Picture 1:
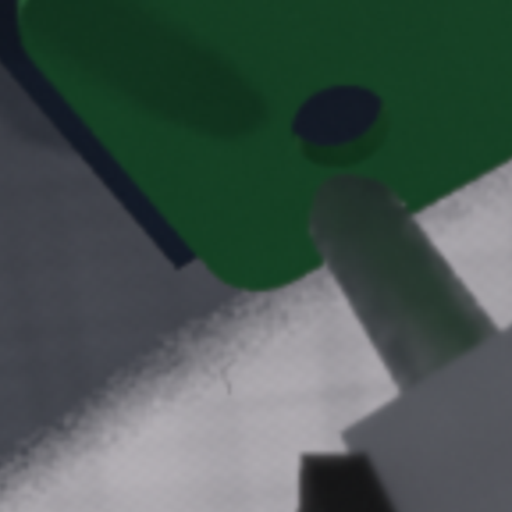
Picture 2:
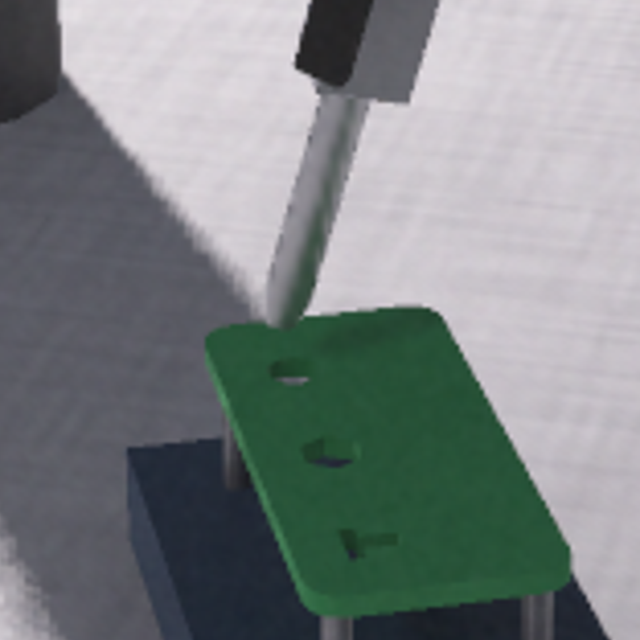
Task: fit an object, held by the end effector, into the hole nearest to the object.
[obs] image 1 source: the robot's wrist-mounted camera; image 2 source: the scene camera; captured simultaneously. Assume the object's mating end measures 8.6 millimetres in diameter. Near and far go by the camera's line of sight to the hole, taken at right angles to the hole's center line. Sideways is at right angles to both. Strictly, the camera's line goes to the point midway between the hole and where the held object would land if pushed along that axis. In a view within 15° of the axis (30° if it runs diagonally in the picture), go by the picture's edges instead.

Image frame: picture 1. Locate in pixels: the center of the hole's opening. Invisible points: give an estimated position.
(340, 126)
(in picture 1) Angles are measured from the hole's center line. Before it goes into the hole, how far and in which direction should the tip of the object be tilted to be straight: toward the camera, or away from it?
15° toward the camera
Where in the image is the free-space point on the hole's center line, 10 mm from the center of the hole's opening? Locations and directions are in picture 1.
(361, 184)
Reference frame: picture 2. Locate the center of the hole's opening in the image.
(294, 370)
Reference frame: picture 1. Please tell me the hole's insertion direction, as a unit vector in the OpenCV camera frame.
[-0.01, -0.49, 0.87]
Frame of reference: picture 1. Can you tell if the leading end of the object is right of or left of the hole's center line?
Left
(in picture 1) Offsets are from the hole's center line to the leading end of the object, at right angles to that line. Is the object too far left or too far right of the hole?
left
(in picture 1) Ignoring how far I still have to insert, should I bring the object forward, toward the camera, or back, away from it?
I should bring it forward.
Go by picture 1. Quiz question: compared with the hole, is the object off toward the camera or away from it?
Away from it
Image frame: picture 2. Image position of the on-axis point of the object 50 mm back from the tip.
(350, 81)
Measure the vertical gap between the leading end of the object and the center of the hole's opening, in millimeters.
8.8 mm
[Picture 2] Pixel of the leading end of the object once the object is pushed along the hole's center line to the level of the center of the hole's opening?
(281, 364)
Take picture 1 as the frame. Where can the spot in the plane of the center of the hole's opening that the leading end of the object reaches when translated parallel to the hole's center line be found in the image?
(327, 152)
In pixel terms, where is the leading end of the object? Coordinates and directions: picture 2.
(280, 320)
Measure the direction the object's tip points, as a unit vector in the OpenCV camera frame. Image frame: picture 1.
[-0.01, -0.23, 0.97]
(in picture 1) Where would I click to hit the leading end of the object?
(344, 203)
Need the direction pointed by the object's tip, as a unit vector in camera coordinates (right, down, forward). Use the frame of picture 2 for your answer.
[-0.23, 0.87, 0.44]
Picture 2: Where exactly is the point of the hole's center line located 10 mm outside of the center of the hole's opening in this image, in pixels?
(293, 319)
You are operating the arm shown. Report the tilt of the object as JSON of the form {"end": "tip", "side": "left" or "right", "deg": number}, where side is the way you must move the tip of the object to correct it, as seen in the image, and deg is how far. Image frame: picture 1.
{"end": "tip", "side": "right", "deg": 6}
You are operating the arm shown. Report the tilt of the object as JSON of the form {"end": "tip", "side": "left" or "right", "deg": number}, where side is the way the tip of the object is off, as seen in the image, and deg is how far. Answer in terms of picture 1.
{"end": "tip", "side": "left", "deg": 6}
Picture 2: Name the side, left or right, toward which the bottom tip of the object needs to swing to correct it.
right
